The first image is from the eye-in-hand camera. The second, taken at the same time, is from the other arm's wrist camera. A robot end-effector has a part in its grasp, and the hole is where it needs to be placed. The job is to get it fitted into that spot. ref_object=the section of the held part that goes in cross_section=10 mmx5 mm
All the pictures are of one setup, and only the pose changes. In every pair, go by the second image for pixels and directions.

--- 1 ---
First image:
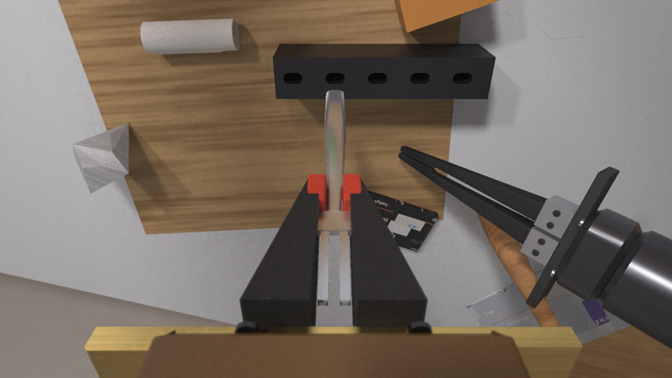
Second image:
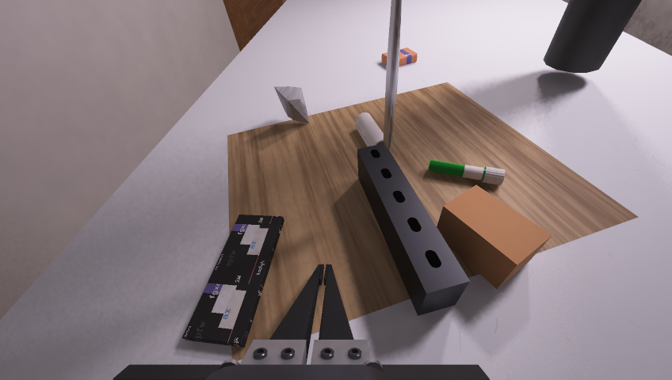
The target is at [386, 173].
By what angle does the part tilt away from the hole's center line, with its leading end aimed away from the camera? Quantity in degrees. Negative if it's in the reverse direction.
0
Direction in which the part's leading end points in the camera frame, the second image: [0.09, 0.68, 0.72]

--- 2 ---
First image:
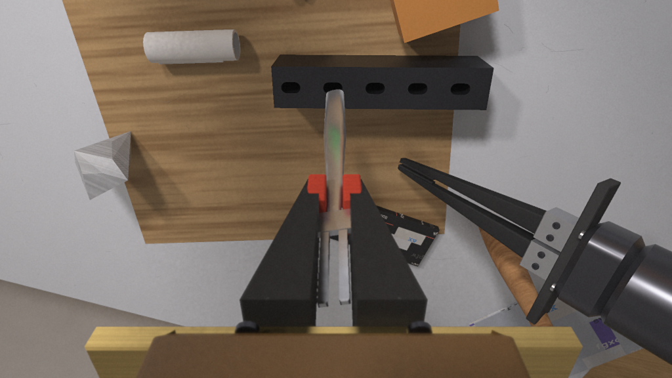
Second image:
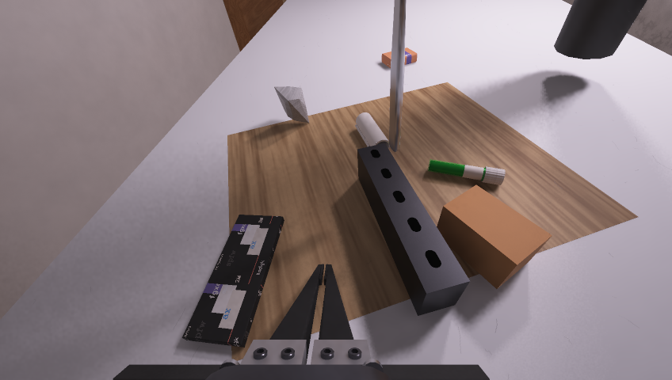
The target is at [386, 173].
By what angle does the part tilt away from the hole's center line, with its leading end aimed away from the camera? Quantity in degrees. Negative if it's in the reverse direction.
3
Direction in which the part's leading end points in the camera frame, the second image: [0.13, 0.65, 0.75]

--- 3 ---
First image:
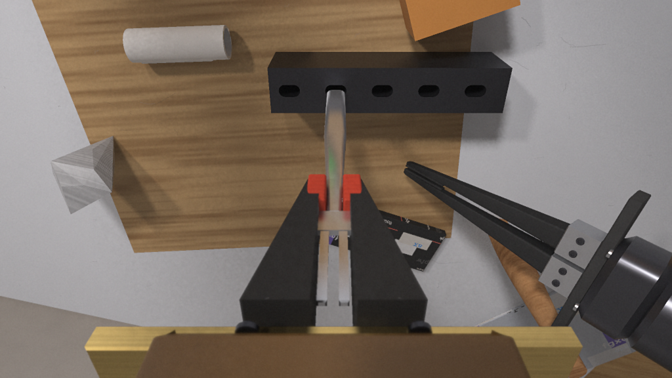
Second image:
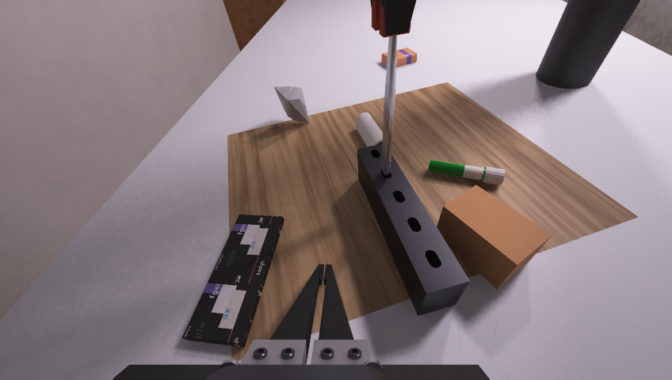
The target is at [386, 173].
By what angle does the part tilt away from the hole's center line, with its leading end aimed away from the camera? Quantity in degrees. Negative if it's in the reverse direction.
0
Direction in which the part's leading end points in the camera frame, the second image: [0.09, 0.69, 0.72]

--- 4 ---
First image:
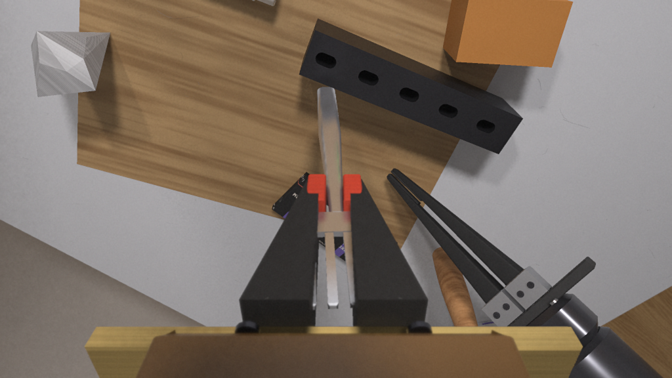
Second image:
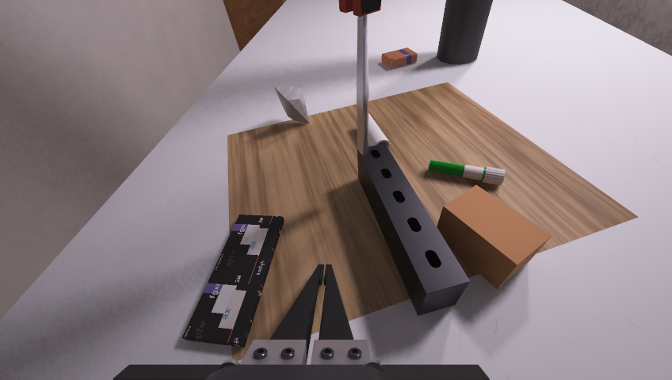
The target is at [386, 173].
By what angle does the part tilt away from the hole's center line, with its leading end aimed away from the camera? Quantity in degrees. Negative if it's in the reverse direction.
3
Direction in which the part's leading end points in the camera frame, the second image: [0.08, 0.65, 0.76]

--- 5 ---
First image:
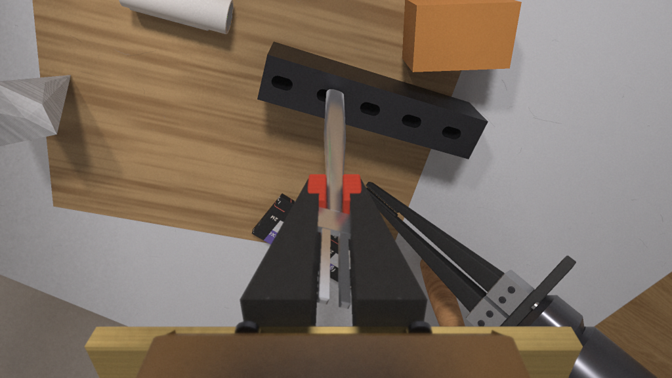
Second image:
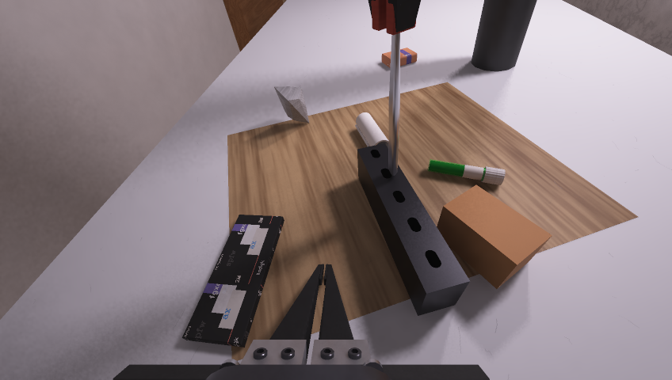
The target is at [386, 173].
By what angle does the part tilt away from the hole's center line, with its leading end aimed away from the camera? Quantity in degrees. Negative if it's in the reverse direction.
-1
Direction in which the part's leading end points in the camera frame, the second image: [0.13, 0.69, 0.71]
